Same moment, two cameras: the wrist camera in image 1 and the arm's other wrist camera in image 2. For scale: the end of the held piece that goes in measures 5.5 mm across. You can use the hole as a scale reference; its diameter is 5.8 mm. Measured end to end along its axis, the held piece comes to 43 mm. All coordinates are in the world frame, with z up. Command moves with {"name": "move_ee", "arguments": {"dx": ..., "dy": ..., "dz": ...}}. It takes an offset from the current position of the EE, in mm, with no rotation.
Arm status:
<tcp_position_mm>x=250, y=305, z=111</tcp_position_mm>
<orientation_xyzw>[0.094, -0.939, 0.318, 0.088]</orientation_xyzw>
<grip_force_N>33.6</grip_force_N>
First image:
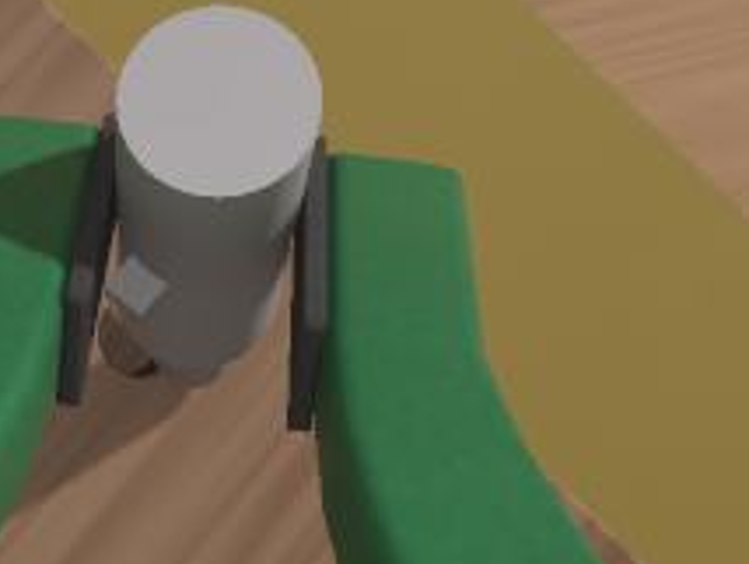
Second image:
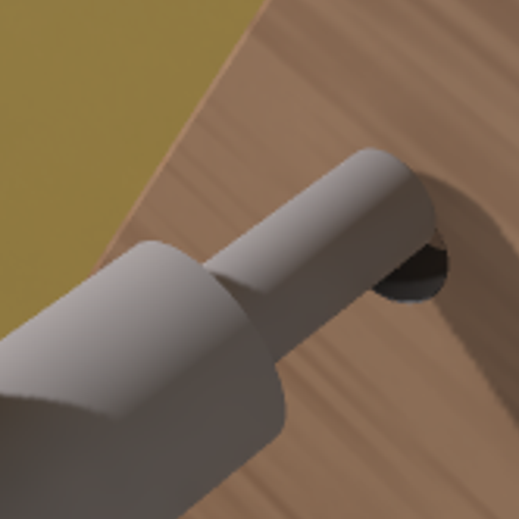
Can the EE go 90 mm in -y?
{"name": "move_ee", "arguments": {"dx": 0, "dy": -90, "dz": 0}}

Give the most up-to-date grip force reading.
33.6 N

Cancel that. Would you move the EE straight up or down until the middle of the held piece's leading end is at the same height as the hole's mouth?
{"name": "move_ee", "arguments": {"dx": 0, "dy": 0, "dz": -1}}
